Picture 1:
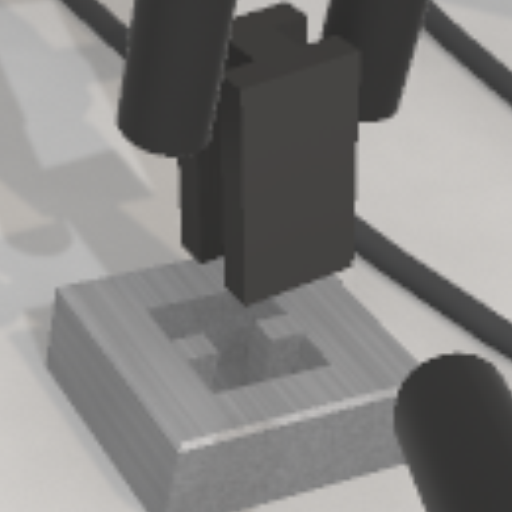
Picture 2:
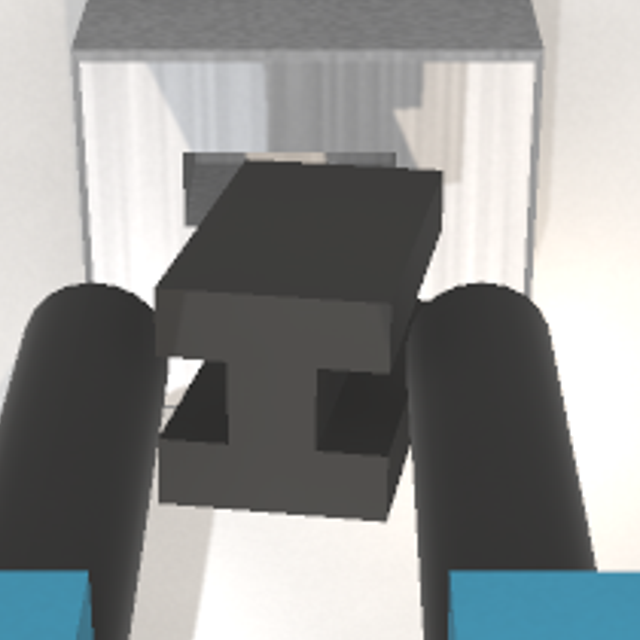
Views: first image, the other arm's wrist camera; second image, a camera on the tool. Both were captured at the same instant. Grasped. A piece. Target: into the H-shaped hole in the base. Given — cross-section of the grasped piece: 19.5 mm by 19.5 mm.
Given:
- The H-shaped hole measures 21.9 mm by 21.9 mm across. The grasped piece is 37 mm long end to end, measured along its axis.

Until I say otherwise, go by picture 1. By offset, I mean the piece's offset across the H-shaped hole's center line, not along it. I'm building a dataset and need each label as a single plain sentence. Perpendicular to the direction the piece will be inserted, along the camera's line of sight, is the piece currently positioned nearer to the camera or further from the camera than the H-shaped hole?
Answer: It is positioned further from the camera.
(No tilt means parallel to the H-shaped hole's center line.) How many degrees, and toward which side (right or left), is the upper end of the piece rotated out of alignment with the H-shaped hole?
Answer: 11° to the left
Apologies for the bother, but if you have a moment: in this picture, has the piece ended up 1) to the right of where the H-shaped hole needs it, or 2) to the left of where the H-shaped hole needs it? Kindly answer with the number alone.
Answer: 1
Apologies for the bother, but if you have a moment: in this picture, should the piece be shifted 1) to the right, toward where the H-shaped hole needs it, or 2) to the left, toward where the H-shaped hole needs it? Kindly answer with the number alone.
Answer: 2
